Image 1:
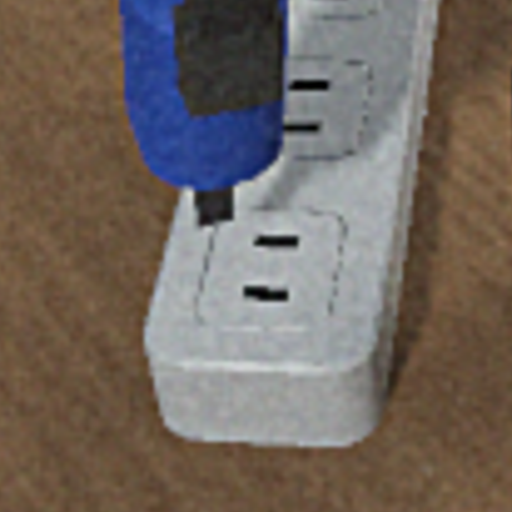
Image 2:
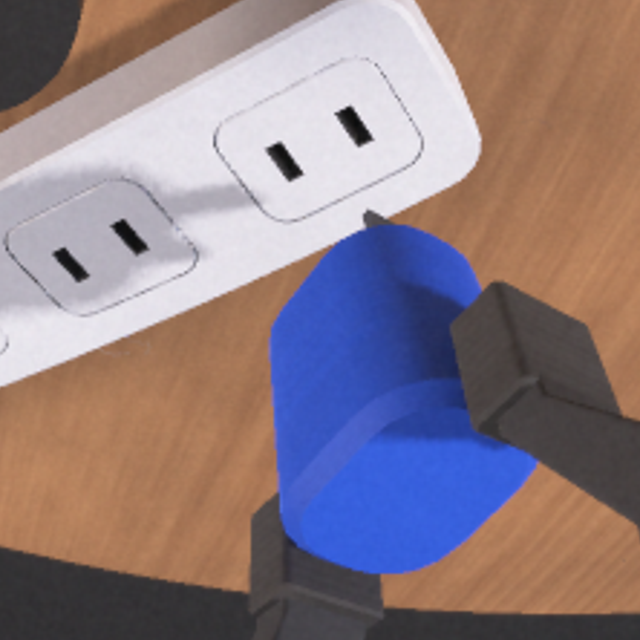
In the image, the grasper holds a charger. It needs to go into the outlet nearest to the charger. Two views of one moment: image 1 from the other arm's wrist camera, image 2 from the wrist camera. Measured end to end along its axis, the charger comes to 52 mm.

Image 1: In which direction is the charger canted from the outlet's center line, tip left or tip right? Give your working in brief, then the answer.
Tip at (204, 194)
10 mm back along its center line: (203, 153)
If it were straight, that would be at (196, 149)
The difference has a component of 6.4 px right
At about 6.11 px/mm, that's 6.4 / 6.11 = 1.0 mm
Its back end leans asin(1.0 / 10) = 6° that way, so its tip points left
So: Left
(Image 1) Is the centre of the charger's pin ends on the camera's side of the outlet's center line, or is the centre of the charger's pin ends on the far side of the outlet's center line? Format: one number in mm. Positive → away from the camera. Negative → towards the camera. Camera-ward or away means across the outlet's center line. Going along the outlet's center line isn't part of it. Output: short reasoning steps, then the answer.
Image 1: tip at (204, 194), outlet at (271, 267)
Image 2: tip at (357, 251), outlet at (319, 144)
Let g be the gap along the axis, d the offset away from image 1's camera, and s the offset to the right in image 1
s ≈ -9.4 mm
In image 1 it looks 13.6 mm out along the axis: 0.71 g + 0.7 d + 0.02 s = 13.6
In image 2 it looks 3.6 mm across the axis (right is positive): -0.78 d - 0.62 s = 3.6
Solving: g = 16.6 mm, d = 2.9 mm
So: +2.9
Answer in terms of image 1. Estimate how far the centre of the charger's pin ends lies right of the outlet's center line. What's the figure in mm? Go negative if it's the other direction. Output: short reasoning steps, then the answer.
Tip at (204, 194), outlet at (271, 267)
Gap along the axis ≈ 16.3 mm
Pushed straight in, it lands at (215, 263)
Its miss has a component of 54.3 px left
Scale that way ≈ 5.75 px/mm
Offset = 54.3 / 5.75 = 9.4 mm
So: -9.4
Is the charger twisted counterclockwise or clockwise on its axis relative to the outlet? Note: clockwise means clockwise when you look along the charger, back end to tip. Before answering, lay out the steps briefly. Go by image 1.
Across its tip, its midline runs from (186, 198) to (222, 190)
Matched to the outlet, that would run from (185, 192) to (222, 196)
So it's rolled about 26° counterclockwise
So: Counterclockwise
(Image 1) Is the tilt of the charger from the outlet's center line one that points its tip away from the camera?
Yes
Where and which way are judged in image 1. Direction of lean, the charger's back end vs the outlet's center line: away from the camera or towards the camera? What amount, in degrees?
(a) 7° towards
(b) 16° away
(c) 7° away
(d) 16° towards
a
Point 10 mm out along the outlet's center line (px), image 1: (265, 225)
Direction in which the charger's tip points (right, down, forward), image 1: [-0.06, 0.58, 0.81]
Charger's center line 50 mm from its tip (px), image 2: (412, 486)
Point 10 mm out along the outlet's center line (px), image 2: (324, 181)
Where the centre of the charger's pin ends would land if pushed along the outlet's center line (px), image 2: (347, 188)
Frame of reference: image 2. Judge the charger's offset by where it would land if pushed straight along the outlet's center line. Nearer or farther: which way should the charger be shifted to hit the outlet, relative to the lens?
Nearer
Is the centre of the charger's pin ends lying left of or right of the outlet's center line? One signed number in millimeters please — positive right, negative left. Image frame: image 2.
+3.4
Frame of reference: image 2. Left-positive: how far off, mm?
-3.4 mm
